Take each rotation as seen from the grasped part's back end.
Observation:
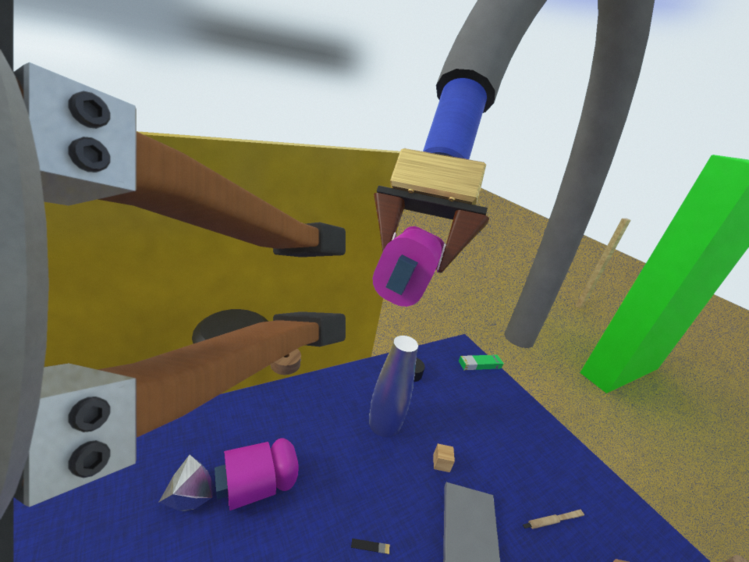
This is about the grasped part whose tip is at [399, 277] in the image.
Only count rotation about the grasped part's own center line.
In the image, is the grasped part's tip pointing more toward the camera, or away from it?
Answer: toward
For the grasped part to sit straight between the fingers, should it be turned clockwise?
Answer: yes
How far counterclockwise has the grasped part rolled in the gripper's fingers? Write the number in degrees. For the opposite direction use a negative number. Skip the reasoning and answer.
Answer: 13.3
